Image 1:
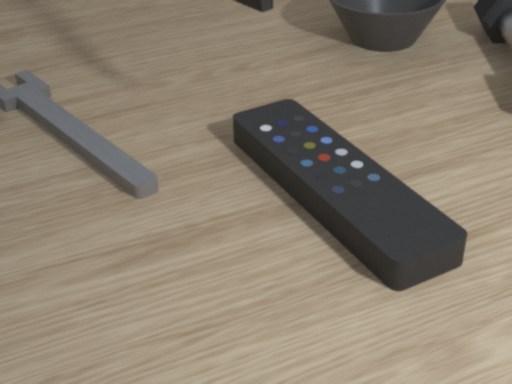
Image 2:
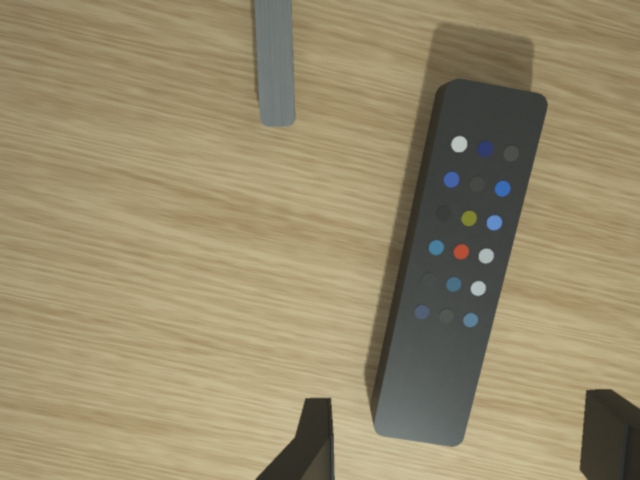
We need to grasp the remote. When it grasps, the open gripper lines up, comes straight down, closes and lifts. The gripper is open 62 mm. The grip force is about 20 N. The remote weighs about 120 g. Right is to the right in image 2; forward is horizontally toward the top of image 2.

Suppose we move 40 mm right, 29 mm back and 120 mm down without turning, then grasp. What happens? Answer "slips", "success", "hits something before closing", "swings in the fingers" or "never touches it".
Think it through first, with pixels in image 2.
Open fingertips: [403, 349] and [528, 346]
Their height above the table: 15 mm
Way in: a finger hits the remote at [404, 331].
Answer: hits something before closing
